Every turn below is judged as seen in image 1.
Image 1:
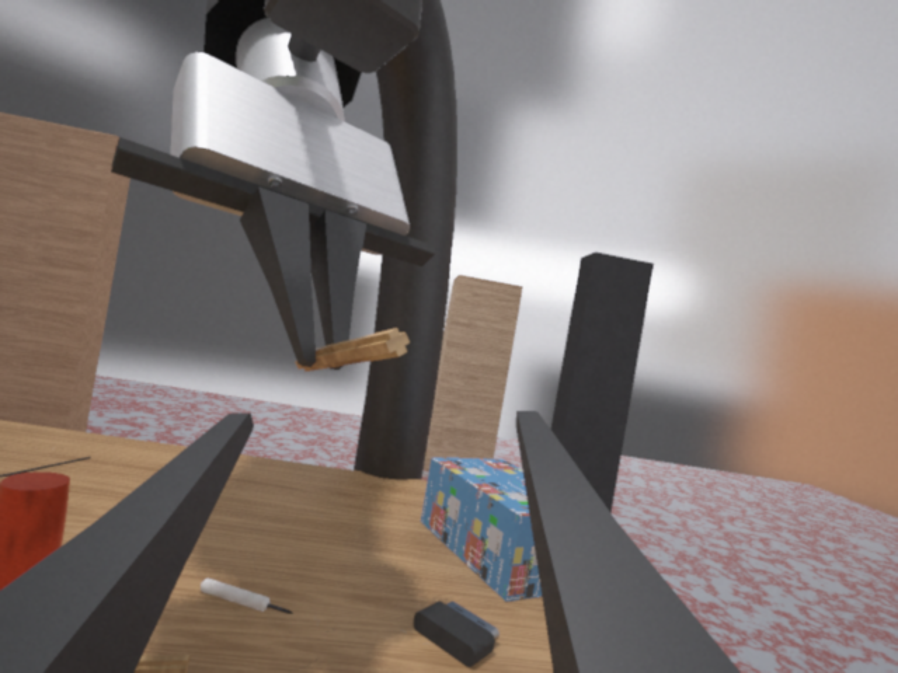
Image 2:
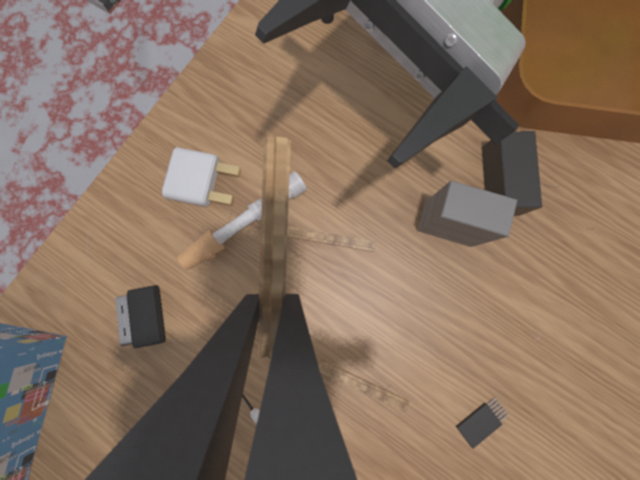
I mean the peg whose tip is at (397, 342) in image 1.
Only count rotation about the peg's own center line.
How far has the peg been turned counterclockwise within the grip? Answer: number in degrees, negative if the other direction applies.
31

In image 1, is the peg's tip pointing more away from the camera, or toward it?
toward

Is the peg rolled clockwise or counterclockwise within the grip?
counterclockwise
